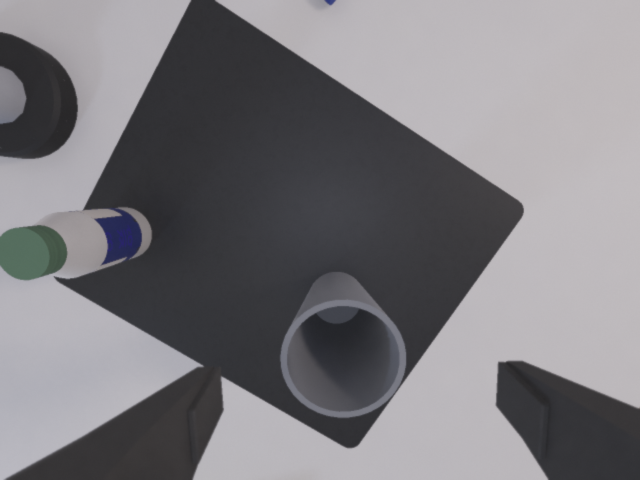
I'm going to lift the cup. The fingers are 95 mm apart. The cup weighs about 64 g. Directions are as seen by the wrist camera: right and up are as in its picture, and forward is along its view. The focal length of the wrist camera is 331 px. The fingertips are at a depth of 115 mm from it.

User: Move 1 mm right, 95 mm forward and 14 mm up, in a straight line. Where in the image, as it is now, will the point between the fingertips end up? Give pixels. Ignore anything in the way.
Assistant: [343, 298]

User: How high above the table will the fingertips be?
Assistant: 72 mm

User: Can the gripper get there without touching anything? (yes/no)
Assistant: yes

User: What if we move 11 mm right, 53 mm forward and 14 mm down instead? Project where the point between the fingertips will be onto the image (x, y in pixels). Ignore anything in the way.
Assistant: [368, 368]

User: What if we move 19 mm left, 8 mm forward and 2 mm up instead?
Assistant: [305, 371]
